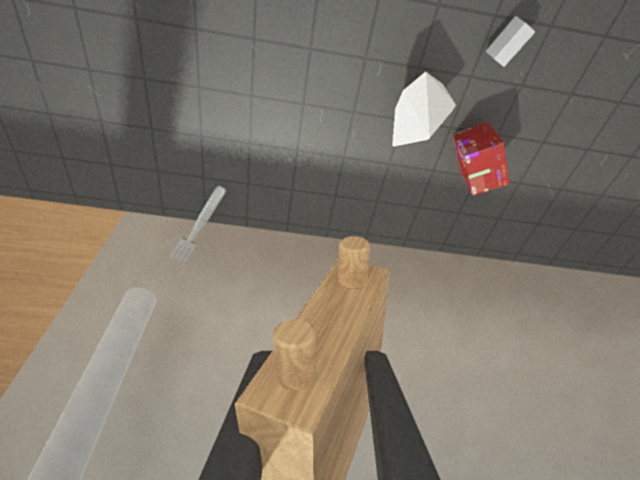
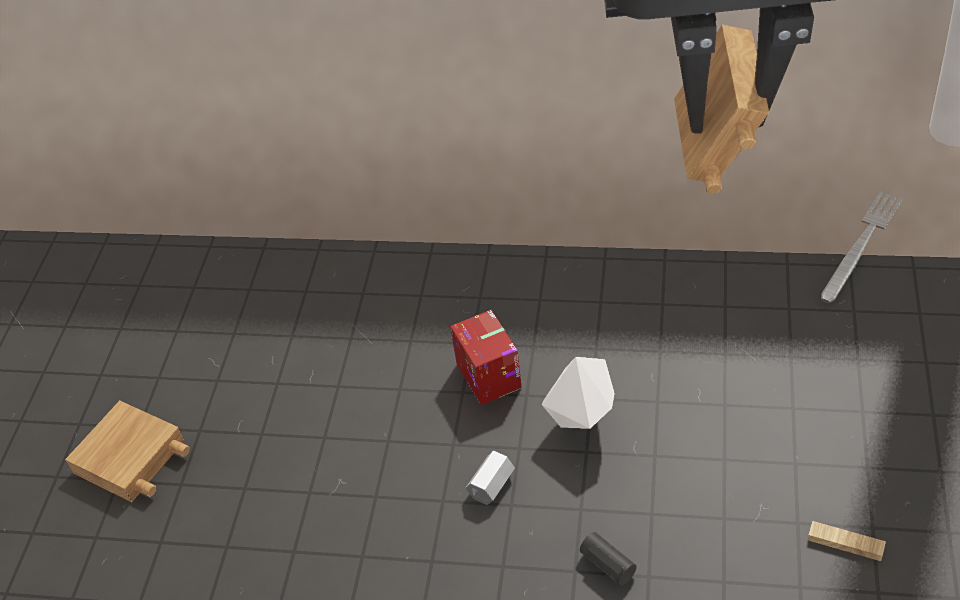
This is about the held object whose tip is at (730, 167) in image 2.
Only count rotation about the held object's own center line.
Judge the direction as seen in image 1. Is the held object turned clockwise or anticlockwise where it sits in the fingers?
clockwise

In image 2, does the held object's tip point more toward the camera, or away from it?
toward
